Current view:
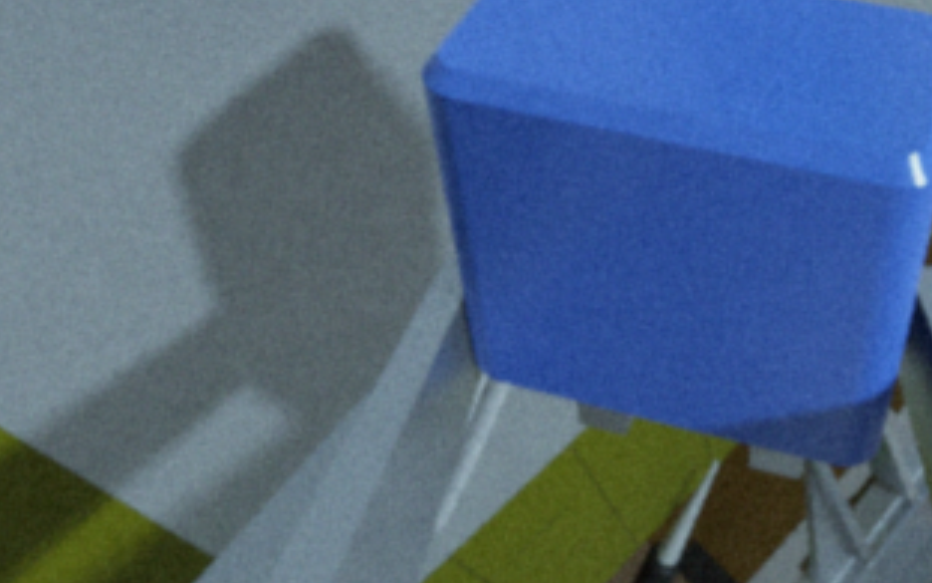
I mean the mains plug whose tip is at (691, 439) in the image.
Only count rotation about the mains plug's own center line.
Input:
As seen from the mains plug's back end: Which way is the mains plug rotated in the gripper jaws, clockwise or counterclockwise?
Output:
clockwise

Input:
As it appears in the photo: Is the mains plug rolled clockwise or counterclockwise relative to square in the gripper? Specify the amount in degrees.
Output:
clockwise, 15 degrees

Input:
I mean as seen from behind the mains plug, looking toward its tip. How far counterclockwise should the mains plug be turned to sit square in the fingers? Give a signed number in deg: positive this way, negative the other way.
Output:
+15

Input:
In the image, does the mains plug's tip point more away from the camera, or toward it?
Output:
away
